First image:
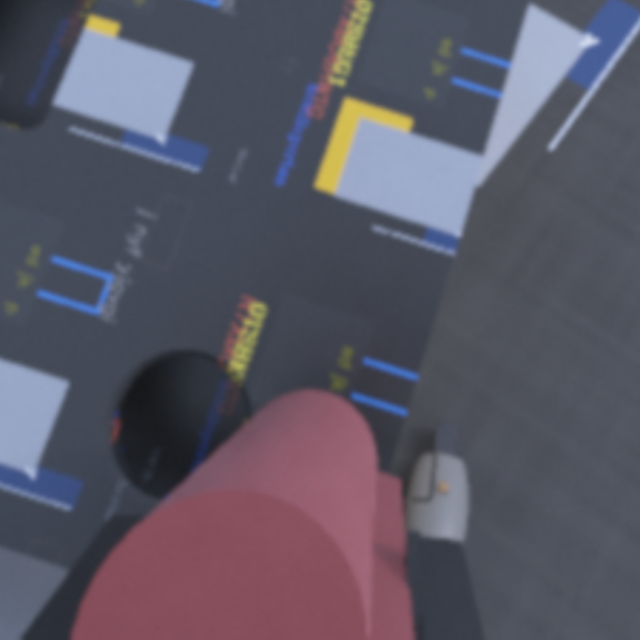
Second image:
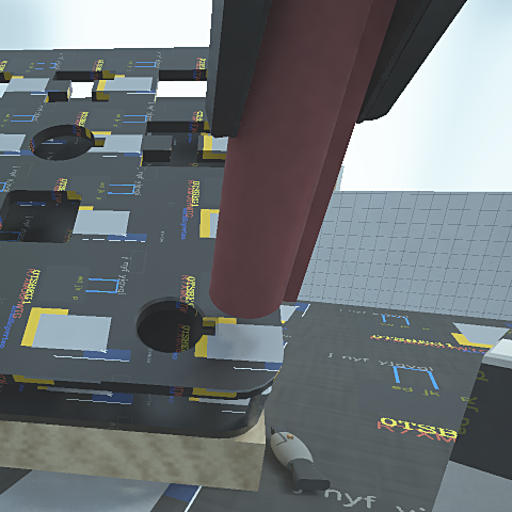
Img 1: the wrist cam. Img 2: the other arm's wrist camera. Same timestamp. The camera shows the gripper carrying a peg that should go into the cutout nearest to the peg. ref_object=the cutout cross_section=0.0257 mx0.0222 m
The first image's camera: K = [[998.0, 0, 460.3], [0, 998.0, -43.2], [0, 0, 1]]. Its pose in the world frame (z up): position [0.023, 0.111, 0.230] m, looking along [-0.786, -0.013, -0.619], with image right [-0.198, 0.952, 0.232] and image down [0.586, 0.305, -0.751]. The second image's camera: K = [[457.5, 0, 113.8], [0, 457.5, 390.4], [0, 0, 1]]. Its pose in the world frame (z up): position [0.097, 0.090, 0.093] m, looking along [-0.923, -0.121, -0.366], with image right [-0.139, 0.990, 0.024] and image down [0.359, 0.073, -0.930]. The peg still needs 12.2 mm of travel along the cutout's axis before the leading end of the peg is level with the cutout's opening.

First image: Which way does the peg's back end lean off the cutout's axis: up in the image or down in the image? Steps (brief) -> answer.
Leading end at [305, 466]
50 mm back along its center line: [270, 544]
If it were straight, that would be at [267, 578]
The difference has a component of 33.9 px up in the image
At about 10.67 px/mm, that's 33.9 / 10.67 = 3.2 mm
Its back end leans asin(3.2 / 50) = 4° that way, so its leading end points down in the image
Answer: up

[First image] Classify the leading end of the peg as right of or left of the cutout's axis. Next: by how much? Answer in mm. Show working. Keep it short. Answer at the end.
Leading end at [305, 466], cutout at [178, 427]
Gap along the axis ≈ 12.2 mm
Pushed straight in, it lands at [311, 449]
Its miss has a component of 134.5 px right
Scale that way ≈ 6.15 px/mm
Offset = 134.5 / 6.15 = 21.9 mm
Answer: right, 21.9 mm

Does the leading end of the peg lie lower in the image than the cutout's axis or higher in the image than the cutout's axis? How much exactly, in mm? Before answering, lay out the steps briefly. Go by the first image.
Leading end at [305, 466], cutout at [178, 427]
Gap along the axis ≈ 12.2 mm
Pushed straight in, it lands at [311, 449]
Its miss has a component of 23.9 px down in the image
Scale that way ≈ 6.63 px/mm
Offset = 23.9 / 6.63 = 3.6 mm
Answer: lower, 3.6 mm

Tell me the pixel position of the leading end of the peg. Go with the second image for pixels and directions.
[245, 293]

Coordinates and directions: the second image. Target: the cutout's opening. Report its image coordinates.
[170, 323]

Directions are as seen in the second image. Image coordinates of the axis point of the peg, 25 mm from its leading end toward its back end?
[261, 218]

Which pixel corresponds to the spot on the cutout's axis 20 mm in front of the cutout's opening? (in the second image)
[172, 277]

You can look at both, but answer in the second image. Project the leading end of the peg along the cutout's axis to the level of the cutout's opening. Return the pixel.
[238, 320]

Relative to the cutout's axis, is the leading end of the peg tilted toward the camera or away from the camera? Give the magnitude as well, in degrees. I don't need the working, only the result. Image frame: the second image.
toward, 3°

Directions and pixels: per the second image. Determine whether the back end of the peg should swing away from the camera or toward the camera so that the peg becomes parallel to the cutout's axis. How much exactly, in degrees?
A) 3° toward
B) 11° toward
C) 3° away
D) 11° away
A

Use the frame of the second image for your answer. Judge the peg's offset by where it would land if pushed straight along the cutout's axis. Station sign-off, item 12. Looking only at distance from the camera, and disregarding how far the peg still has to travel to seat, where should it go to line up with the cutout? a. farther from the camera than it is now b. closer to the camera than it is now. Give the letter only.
b

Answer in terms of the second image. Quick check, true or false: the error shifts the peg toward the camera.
False
